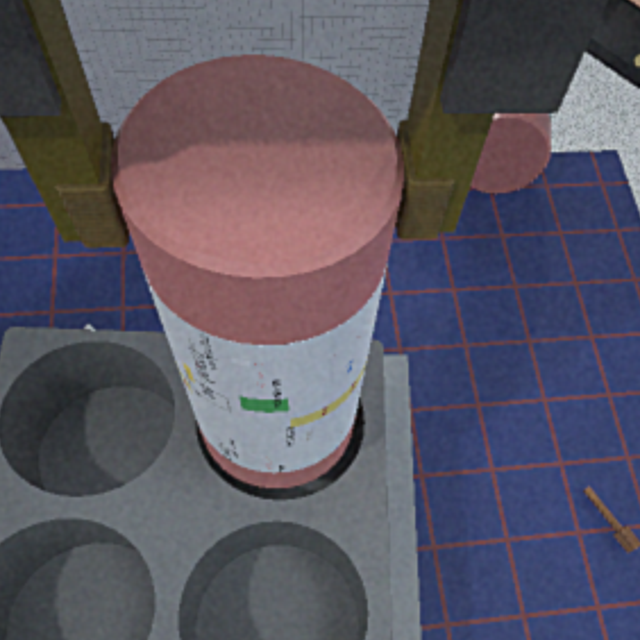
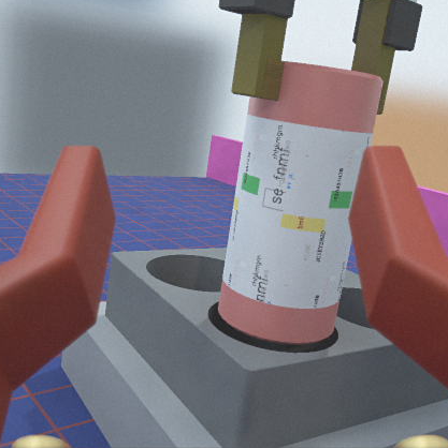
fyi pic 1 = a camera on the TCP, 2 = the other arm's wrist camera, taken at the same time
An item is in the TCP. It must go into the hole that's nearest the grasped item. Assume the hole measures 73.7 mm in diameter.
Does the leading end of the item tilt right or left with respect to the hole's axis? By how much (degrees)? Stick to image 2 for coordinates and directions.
0 deg
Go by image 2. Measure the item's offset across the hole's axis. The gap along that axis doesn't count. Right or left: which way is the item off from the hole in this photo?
It's off to the right.
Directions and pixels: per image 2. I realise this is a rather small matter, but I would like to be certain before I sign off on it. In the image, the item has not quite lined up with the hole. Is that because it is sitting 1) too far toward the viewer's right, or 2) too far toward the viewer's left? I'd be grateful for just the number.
1
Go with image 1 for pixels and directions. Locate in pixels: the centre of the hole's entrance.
(281, 420)
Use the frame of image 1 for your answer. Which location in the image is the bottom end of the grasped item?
(277, 418)
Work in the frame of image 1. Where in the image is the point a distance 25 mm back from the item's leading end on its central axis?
(276, 391)
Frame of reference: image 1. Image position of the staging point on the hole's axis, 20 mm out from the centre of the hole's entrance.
(279, 399)
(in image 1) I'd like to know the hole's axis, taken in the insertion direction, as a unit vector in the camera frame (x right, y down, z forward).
[-0.07, 0.35, 0.93]
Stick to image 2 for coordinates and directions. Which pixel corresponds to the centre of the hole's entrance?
(272, 321)
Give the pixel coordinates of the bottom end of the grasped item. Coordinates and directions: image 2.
(275, 319)
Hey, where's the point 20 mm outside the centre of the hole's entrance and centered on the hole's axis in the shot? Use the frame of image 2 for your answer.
(278, 288)
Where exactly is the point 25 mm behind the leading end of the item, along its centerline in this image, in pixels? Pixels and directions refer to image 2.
(282, 277)
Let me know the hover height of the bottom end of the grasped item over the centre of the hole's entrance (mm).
1.4
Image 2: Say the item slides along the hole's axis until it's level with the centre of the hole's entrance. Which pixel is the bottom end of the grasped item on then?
(274, 321)
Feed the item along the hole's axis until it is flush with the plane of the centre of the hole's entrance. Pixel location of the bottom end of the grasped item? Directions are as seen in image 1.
(277, 420)
